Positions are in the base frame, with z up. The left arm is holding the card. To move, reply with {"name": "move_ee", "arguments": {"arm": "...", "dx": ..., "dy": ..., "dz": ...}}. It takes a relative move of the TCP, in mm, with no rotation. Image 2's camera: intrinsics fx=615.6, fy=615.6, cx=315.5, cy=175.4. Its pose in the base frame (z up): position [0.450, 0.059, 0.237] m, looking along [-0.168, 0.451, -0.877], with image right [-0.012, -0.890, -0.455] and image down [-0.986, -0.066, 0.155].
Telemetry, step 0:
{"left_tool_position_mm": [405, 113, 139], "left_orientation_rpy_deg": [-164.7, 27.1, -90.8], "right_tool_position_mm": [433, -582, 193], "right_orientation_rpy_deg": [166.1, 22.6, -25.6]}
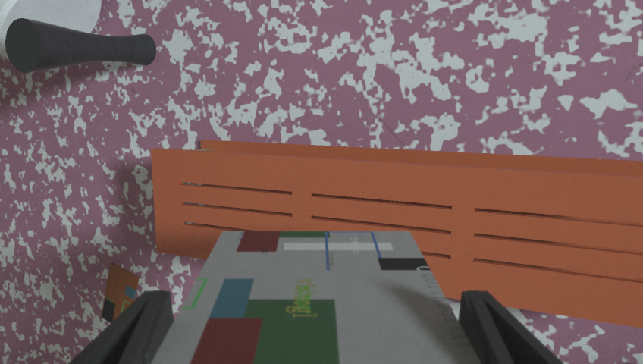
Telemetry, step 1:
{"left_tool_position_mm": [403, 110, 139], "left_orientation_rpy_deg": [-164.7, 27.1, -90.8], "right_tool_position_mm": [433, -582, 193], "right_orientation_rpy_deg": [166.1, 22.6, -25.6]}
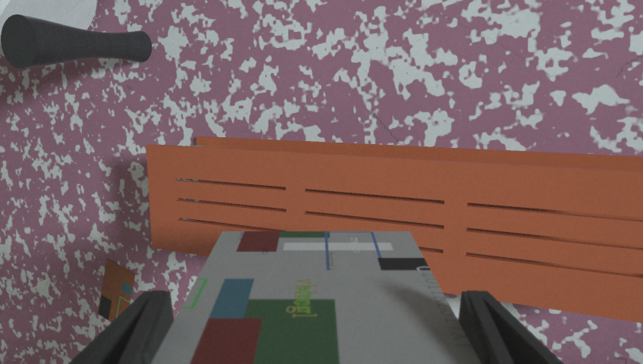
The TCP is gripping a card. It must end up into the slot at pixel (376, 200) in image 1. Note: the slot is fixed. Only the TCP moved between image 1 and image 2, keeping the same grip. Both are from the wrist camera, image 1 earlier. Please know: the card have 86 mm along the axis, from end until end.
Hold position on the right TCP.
{"name": "move_ee", "arguments": {"arm": "right", "dx": 0, "dy": 0, "dz": 0}}
